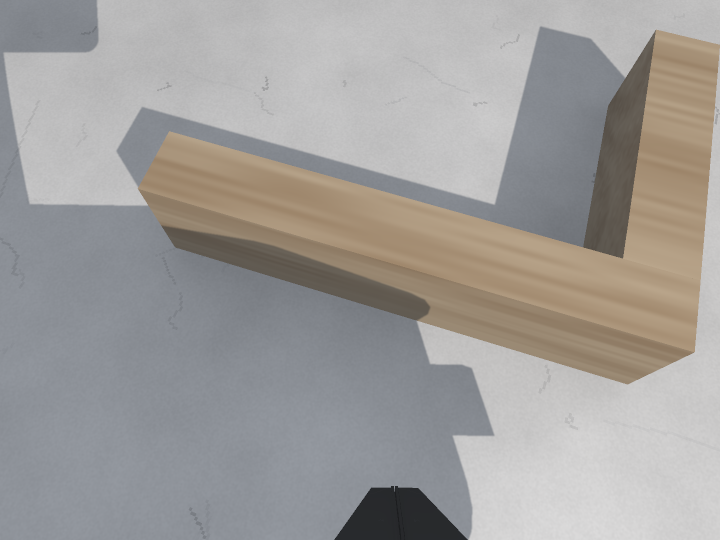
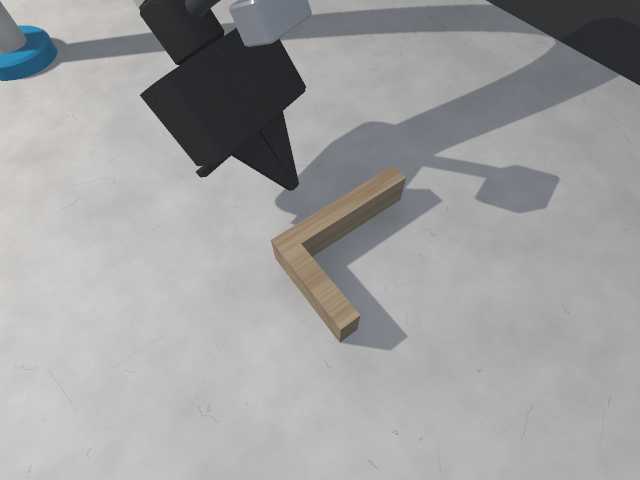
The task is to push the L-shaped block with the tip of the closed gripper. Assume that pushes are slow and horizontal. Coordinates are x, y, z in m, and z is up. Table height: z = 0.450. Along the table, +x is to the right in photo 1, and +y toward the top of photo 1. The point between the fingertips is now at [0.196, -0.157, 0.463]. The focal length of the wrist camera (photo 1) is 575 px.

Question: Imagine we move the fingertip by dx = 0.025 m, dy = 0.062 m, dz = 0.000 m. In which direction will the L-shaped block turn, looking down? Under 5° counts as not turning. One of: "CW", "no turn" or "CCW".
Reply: no turn
